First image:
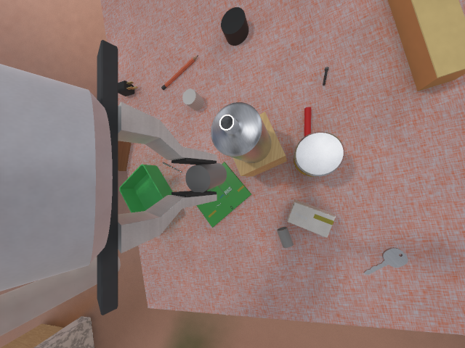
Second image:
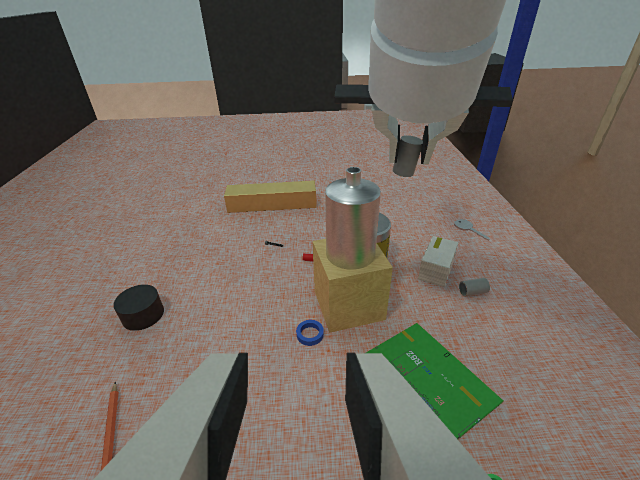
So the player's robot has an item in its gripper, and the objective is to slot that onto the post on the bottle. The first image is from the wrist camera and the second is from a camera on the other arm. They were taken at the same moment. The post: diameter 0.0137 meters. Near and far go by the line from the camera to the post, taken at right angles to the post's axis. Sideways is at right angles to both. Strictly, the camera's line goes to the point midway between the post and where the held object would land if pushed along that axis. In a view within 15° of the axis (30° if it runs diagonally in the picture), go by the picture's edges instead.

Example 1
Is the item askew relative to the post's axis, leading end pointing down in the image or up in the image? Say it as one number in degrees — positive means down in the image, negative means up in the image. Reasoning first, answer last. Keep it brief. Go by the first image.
Leading end at (216, 173)
20 mm back along its center line: (204, 177)
If it were straight, that would be at (204, 173)
The difference has a component of 3.5 px down in the image
At about 1.38 px/mm, that's 3.5 / 1.38 = 2.5 mm
Its tail end leans asin(2.5 / 20) = 7° that way, so its leading end points up in the image
Answer: -7

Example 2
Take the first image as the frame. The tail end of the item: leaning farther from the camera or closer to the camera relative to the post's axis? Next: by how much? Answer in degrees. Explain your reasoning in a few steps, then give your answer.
Leading end at (216, 173)
20 mm back along its center line: (204, 177)
If it were straight, that would be at (204, 173)
The difference has a component of 1.6 px closer to the camera
At about 1.27 px/mm, that's 1.6 / 1.27 = 1.3 mm
Its tail end leans asin(1.3 / 20) = 4° that way, so its leading end points farther from the camera
Answer: 4° closer

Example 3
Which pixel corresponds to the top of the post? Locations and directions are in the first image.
(226, 122)

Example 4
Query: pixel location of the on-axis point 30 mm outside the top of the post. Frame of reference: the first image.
(209, 107)

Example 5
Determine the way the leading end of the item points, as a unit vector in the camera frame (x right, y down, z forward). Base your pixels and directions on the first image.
[0.33, -0.14, 0.93]

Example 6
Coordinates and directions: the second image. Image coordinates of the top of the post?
(353, 169)

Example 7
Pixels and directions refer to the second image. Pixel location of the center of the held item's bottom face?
(402, 172)

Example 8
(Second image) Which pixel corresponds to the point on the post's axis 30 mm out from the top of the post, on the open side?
(354, 137)

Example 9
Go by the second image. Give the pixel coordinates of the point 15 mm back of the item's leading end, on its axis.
(407, 156)

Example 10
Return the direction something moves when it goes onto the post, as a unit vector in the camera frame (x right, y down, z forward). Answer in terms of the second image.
[0.02, 0.81, 0.59]

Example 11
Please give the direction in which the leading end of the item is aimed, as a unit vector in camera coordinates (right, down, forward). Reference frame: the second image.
[-0.12, 0.79, 0.60]

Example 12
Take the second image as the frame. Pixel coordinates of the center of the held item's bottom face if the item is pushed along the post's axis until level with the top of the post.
(402, 176)

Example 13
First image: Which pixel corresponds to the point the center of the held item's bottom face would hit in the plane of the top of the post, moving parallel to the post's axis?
(218, 174)

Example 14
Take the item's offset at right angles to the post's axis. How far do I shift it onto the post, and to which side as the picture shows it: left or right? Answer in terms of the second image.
43.0 mm to the left
